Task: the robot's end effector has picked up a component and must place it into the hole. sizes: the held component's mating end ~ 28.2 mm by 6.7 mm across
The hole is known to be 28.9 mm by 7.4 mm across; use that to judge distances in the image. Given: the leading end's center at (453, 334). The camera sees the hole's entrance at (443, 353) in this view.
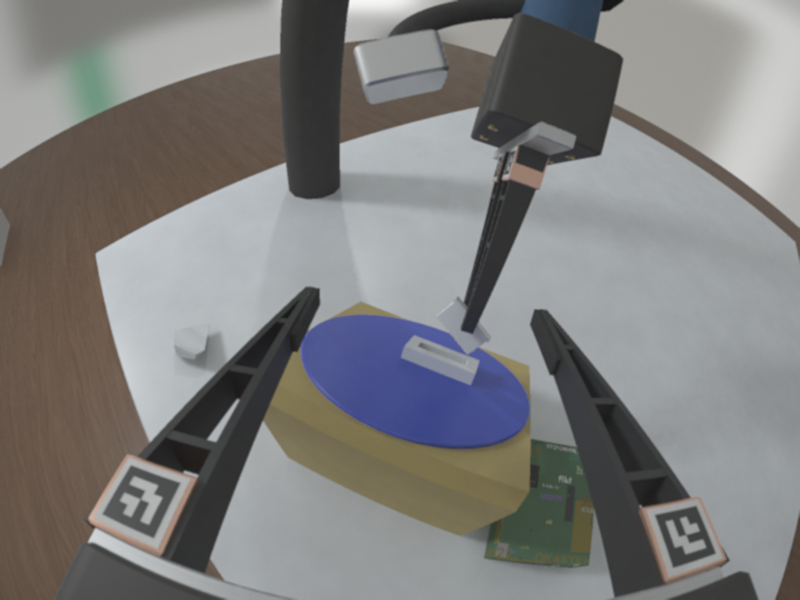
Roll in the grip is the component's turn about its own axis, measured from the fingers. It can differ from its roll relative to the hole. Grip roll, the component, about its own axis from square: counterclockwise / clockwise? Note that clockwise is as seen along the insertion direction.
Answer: Clockwise

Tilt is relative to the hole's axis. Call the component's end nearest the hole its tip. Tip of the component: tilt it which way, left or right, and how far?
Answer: 31° to the right

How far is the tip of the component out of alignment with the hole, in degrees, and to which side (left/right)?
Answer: 31 degrees, left

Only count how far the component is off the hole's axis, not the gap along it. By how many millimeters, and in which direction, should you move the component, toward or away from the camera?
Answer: 9.1 mm toward the camera

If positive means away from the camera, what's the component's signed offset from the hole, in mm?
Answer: +9.1 mm

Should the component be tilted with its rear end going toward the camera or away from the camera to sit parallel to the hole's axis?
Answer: Away

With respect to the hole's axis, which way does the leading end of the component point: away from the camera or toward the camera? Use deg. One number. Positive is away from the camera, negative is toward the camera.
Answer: 2
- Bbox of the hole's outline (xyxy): [417, 342, 468, 365]
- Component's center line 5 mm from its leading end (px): (459, 329)
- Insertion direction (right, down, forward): [-0.27, 0.91, 0.30]
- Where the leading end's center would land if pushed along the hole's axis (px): (447, 348)
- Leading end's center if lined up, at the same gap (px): (448, 338)
